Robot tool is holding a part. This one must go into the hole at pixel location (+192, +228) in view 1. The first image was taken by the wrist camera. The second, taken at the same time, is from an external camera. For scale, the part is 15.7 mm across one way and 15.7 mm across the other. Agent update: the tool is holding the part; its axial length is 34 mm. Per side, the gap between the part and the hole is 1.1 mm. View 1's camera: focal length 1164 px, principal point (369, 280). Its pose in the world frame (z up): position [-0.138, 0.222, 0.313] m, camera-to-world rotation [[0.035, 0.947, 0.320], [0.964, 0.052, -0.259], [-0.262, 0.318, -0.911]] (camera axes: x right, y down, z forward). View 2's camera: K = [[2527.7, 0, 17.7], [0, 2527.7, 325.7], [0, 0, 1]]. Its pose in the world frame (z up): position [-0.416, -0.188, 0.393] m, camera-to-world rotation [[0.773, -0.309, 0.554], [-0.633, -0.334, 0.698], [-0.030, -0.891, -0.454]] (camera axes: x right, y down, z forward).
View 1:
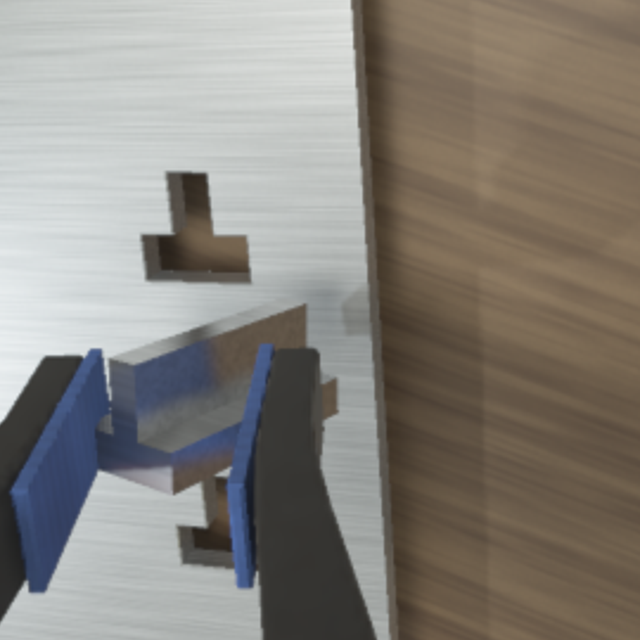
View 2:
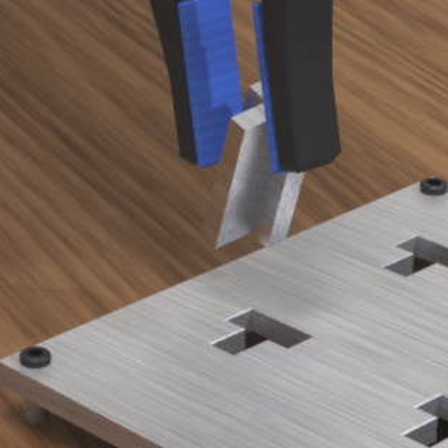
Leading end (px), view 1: (295, 352)
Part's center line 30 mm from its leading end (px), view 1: (146, 412)
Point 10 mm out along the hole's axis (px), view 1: (165, 247)
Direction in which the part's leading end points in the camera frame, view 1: [0.58, -0.21, 0.79]
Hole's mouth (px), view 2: (252, 335)
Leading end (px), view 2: (235, 230)
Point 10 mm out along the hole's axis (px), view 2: (253, 292)
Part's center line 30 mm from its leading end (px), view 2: (262, 125)
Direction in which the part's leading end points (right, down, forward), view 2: [-0.13, 0.70, 0.71]
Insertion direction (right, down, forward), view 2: [0.03, 0.89, 0.45]
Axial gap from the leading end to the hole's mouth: 13 mm
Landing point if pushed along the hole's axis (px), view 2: (234, 283)
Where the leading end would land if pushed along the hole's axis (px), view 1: (320, 321)
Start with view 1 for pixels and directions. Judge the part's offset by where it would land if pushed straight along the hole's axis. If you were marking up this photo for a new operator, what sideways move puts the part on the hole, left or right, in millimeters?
Left, 21 mm
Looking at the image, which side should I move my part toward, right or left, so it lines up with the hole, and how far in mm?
Left, 21 mm
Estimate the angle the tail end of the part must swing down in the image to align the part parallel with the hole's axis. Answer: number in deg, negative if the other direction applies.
4
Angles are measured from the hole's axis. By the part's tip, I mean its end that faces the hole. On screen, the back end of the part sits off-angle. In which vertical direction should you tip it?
Down
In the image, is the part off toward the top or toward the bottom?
Bottom
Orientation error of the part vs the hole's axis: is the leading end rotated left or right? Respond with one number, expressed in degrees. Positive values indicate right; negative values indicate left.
20
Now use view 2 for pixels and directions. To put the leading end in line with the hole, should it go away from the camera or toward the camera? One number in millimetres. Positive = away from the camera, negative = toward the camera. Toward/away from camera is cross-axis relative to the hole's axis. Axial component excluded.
-25
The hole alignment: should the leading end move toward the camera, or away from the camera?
Toward
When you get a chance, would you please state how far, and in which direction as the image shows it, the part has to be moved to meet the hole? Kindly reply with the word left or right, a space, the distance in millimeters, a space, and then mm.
right 4 mm
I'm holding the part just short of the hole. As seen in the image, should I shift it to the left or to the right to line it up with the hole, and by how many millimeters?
To the right, 4 mm
